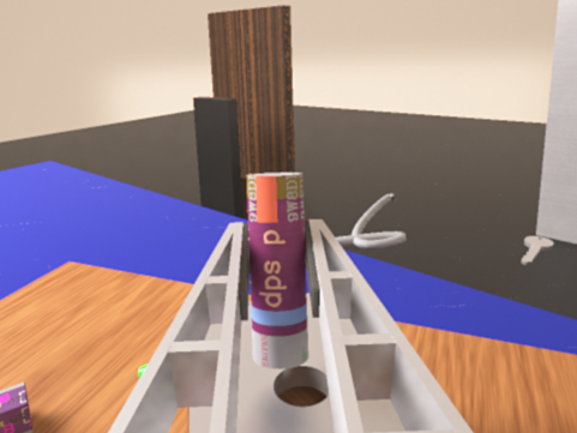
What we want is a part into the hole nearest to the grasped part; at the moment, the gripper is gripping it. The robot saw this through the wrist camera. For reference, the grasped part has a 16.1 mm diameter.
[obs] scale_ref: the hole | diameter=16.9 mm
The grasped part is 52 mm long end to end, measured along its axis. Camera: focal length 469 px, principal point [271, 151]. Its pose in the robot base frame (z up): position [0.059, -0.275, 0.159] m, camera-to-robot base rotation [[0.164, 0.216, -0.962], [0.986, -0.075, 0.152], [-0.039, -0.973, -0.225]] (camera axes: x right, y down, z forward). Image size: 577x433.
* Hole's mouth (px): [302, 385]
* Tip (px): [280, 356]
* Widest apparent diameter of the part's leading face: 56 px
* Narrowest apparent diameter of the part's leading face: 24 px
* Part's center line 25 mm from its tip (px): [277, 269]
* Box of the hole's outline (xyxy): [273, 365, 331, 406]
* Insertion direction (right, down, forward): [0.04, 0.97, 0.23]
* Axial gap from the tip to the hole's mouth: 10 mm
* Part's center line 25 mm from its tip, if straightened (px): [277, 276]
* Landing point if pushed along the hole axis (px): [281, 385]
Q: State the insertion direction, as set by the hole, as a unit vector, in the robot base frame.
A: [0.00, 0.00, -1.00]
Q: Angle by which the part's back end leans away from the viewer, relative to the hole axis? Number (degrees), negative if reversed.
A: +13
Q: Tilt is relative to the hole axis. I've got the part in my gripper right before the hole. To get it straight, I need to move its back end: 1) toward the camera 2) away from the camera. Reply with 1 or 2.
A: 1
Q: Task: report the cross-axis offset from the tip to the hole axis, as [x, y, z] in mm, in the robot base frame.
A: [1.0, 5.8, 0.0]
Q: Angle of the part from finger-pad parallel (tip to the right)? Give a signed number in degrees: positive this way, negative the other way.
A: 0
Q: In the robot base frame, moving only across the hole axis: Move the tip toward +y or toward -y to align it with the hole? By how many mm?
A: +y, 6 mm
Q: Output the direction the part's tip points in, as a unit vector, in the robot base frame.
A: [0.23, -0.04, -0.97]
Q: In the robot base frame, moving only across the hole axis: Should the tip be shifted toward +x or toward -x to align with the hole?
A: +x
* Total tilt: 13°
